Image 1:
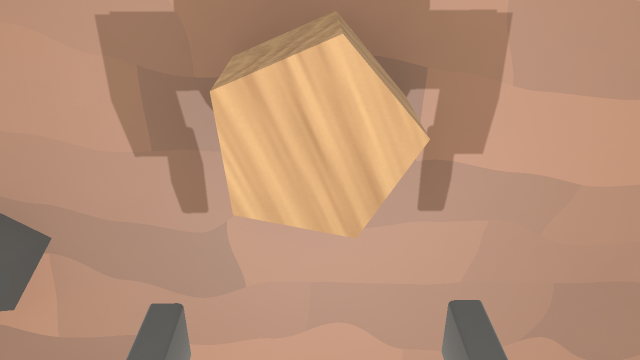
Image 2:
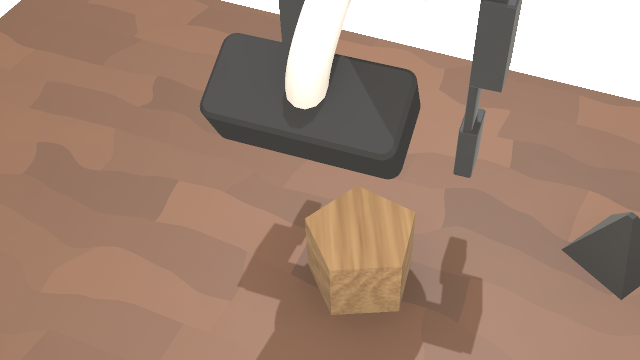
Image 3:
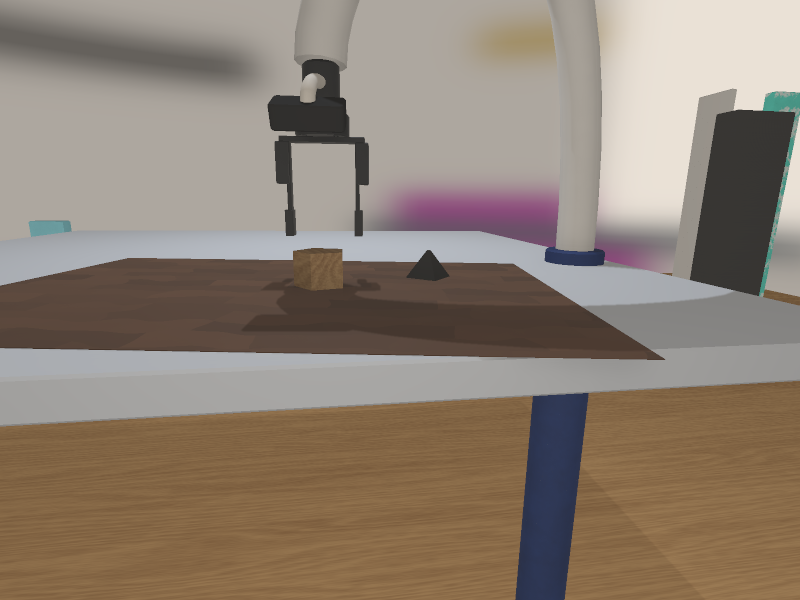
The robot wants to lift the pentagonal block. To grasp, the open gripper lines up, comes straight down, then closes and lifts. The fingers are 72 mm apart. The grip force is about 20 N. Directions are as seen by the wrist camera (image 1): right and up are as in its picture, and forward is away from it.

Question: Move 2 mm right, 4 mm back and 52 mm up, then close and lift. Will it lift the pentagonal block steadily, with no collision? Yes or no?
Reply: Yes

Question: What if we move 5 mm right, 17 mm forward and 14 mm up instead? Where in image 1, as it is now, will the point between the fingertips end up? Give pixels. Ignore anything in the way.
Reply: (331, 267)

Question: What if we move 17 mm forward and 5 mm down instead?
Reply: (316, 329)

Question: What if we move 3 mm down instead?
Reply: (316, 340)
